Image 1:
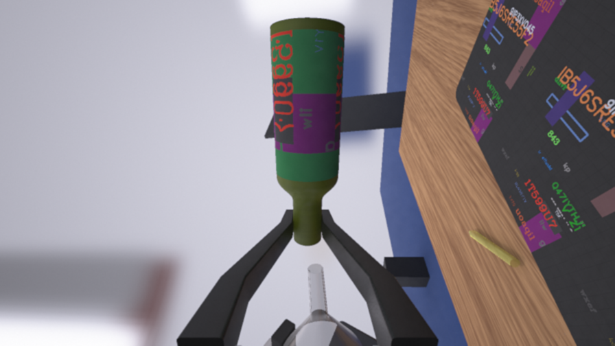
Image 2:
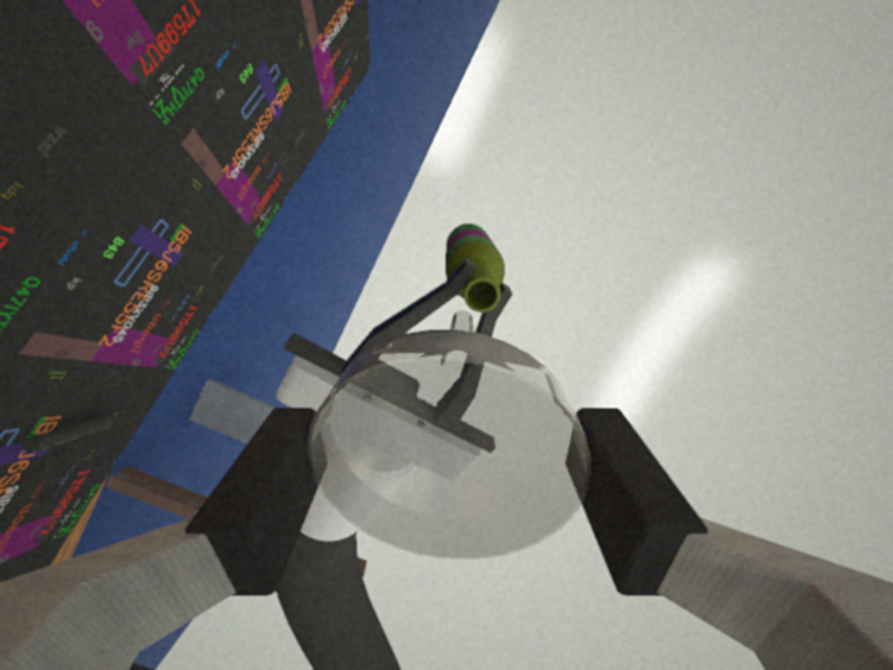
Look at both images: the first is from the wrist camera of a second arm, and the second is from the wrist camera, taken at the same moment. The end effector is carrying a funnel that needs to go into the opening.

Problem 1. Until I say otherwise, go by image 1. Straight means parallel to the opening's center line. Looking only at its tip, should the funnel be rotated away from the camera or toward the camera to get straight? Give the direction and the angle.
Toward the camera, 2.8°
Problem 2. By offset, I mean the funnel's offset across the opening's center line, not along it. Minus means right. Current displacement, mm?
-5 mm
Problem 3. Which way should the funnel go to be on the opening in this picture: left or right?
left
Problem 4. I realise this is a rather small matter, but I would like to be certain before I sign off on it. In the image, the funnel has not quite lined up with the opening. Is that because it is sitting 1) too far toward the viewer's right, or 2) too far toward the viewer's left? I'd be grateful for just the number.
1
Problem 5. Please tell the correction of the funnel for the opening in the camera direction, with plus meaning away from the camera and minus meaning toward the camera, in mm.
+10 mm
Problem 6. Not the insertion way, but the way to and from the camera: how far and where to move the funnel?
10 mm farther from the camera
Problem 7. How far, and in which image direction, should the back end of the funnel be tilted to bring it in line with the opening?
4.4° to the left
